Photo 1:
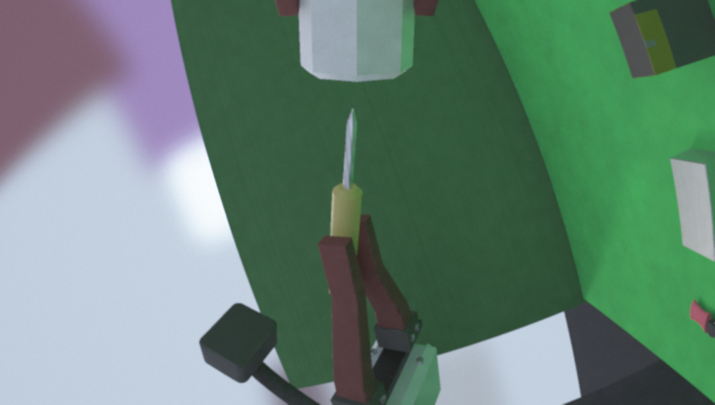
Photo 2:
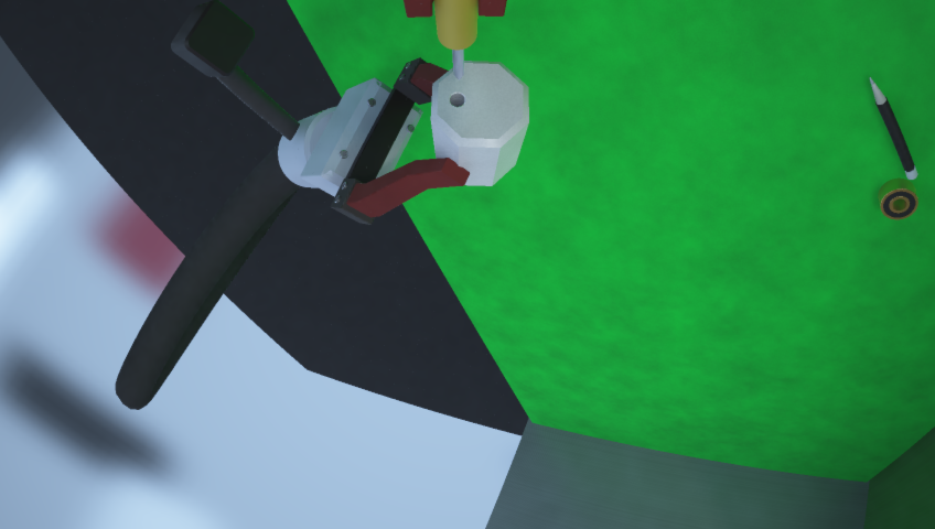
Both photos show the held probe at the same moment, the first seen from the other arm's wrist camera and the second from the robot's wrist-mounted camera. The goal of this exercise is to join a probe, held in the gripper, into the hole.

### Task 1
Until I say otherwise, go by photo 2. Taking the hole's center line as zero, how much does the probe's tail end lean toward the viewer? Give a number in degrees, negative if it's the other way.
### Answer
4
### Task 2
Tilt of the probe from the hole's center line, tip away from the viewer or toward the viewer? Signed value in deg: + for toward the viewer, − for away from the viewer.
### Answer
-4
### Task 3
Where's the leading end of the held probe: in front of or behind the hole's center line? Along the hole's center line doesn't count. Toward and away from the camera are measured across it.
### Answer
Behind
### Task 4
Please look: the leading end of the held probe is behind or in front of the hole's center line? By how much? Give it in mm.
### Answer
Behind, 2 mm
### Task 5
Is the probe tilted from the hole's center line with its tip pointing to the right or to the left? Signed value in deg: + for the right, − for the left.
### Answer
1
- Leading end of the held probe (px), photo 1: (353, 108)
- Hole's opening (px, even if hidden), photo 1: (346, 75)
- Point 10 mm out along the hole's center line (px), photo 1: (346, 104)
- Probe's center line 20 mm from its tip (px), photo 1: (349, 161)
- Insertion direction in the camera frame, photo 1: [0.00, -0.86, -0.51]
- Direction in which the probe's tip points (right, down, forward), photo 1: [0.07, -0.85, -0.53]
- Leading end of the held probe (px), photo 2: (459, 79)
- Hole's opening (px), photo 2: (457, 99)
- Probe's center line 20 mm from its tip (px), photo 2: (458, 52)
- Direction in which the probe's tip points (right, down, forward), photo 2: [0.00, 0.07, 1.00]
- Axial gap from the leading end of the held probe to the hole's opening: 11 mm
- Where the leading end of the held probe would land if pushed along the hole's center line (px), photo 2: (459, 94)
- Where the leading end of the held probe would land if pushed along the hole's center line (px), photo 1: (352, 75)
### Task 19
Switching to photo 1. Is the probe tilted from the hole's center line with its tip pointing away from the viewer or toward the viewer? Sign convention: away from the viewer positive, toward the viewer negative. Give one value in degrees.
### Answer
-1
